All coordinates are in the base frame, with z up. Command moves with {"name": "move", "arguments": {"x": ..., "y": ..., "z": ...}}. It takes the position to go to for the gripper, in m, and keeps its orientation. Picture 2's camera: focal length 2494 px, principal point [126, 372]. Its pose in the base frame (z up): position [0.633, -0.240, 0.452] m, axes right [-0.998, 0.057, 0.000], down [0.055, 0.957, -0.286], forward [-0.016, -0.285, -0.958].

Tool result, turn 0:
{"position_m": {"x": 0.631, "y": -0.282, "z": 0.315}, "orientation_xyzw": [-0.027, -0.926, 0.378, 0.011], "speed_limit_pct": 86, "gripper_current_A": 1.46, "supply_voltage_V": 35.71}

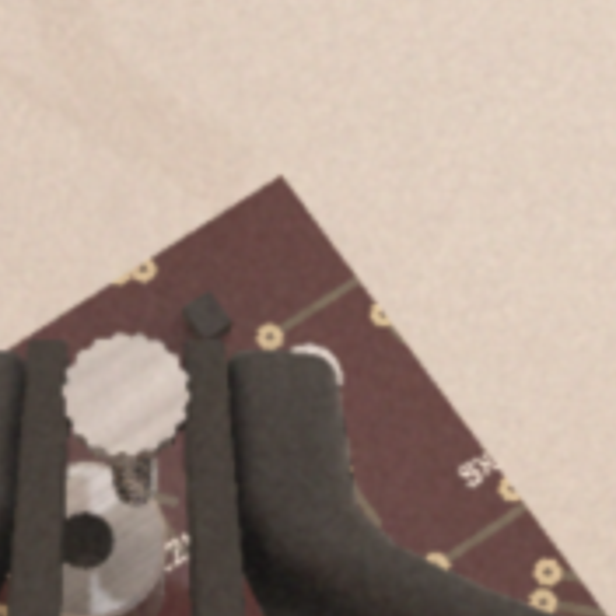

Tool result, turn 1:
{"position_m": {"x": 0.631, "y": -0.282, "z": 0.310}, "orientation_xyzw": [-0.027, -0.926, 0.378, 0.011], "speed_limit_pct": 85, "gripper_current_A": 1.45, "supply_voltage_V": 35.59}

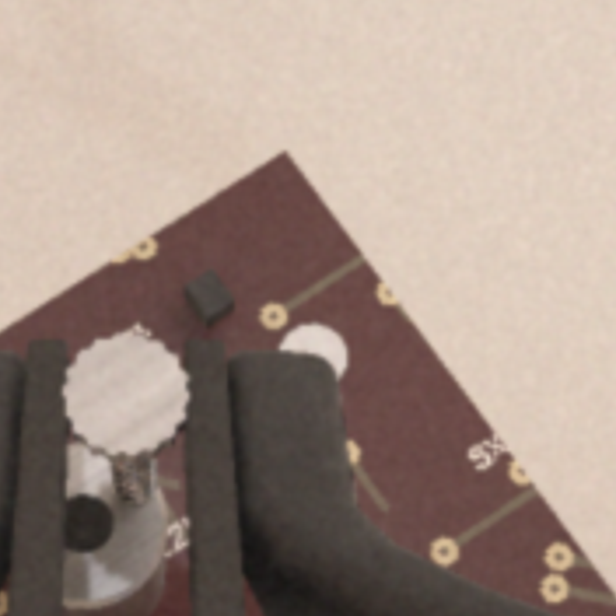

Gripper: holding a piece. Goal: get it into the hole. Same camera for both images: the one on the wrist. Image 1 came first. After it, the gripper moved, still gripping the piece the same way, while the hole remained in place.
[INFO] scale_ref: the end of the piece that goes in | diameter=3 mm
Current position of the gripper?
{"x": 0.631, "y": -0.282, "z": 0.310}
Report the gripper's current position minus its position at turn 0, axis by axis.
{"x": 0.000, "y": 0.000, "z": -0.005}
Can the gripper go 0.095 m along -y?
{"name": "move", "arguments": {"x": 0.631, "y": -0.377, "z": 0.310}}
